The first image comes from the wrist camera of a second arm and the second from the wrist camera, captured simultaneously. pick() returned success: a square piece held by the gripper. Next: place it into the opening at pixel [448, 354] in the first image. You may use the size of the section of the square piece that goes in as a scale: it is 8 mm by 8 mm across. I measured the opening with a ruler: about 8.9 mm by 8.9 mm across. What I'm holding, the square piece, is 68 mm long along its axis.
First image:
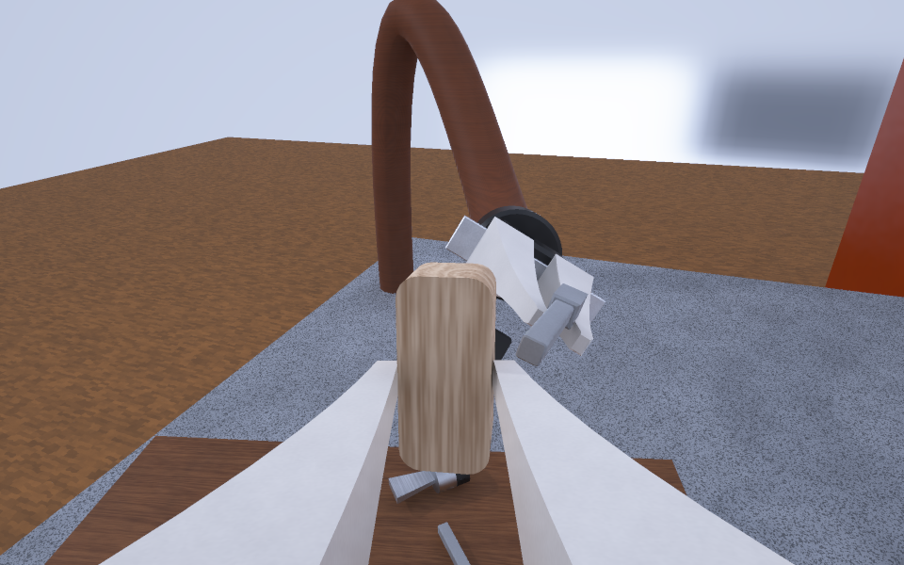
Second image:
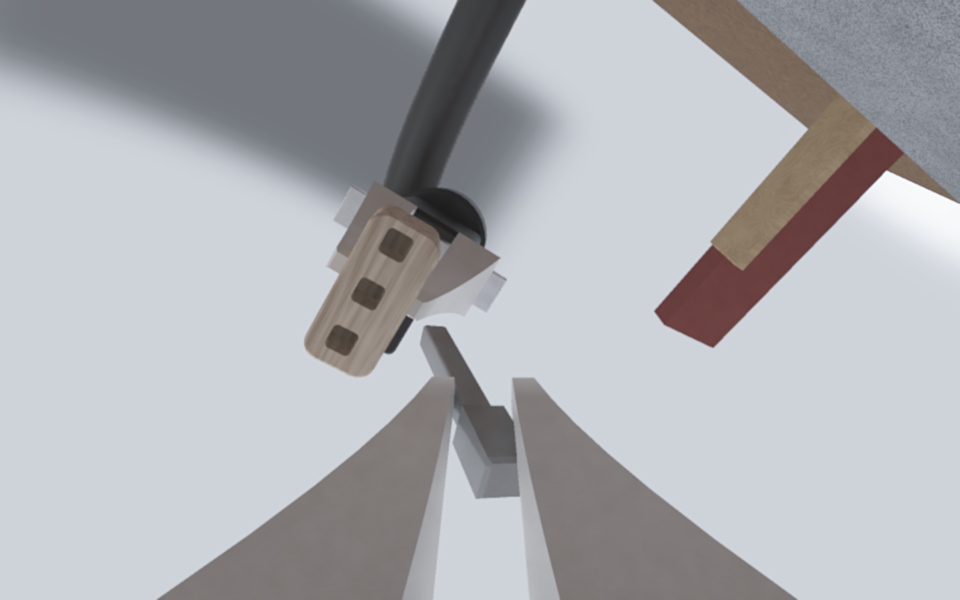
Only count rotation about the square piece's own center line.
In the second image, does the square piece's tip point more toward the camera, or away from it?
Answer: away
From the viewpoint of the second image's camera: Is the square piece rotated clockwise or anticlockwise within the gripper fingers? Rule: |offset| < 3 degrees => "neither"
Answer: clockwise
